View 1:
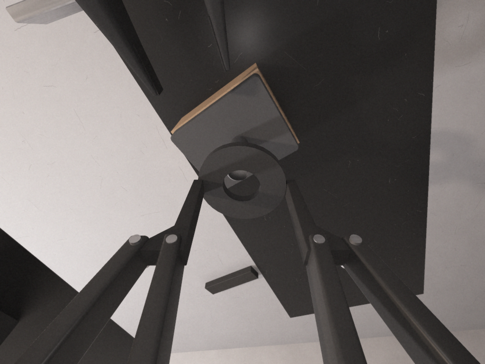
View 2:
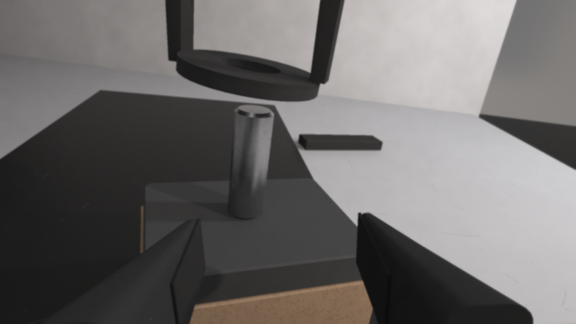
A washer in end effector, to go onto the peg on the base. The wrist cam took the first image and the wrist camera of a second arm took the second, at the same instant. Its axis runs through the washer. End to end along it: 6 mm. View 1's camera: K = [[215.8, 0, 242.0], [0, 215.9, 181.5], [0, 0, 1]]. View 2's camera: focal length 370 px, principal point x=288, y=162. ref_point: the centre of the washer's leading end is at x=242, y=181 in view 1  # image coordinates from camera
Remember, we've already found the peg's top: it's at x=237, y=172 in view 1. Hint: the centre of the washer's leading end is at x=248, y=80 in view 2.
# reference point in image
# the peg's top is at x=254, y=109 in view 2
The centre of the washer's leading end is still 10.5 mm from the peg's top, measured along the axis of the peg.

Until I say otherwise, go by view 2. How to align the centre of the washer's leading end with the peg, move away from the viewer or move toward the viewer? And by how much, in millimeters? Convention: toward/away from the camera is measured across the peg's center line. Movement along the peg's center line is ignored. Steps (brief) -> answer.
View 2: leading end at x=248, y=80, peg at x=254, y=109
View 1: leading end at x=242, y=181, peg at x=237, y=172
Let g be the gap along the axis, d the offset away from view 2's camera, and s the offset to the right in view 2
s ≈ -3.3 mm
In view 2 it looks 10.5 mm out along the axis: 0.97 g + 0.24 d = 10.5
In view 1 it looks 5.3 mm out along the axis: 0.52 g + 0.79 d + 0.33 s = 5.3
Solving: g = 10.5 mm, d = 1.1 mm
=> Toward, 1.1 mm
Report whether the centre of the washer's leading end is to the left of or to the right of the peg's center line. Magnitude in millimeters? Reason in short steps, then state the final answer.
Leading end at x=248, y=80, peg at x=254, y=109
Gap along the axis ≈ 10.5 mm
Pushed straight on, it lands at x=246, y=107
Its miss has a component of 8.4 px to the left
Scale that way ≈ 2.58 px/mm
Offset = 8.4 / 2.58 = 3.3 mm
=> Left, 3.3 mm
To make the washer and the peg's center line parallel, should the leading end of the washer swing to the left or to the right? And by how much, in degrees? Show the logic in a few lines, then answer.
Leading end at x=248, y=80
10 mm back along its center line: x=253, y=53
If it were straight, that would be at x=251, y=53
The difference has a component of 1.9 px to the right
At about 2.72 px/mm, that's 1.9 / 2.72 = 0.7 mm
Its tail end leans asin(0.7 / 10) = 4° that way, so its leading end points to the left
=> Right, 4 deg
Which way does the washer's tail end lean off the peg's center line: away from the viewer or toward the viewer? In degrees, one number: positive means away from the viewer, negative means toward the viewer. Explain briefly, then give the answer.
If it were straight, the washer would be seen about 80° from end-on
It's seen about 79° from end-on
Its tail end leans 80 - 79 = 1° toward the viewer, so its leading end points away from the viewer
=> -1
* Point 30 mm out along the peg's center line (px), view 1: x=235, y=200
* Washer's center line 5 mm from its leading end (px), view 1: x=241, y=185
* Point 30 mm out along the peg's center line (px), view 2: x=262, y=27
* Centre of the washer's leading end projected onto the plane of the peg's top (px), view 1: x=242, y=172
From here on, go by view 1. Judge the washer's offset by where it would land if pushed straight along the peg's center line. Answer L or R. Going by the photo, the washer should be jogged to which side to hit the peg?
L
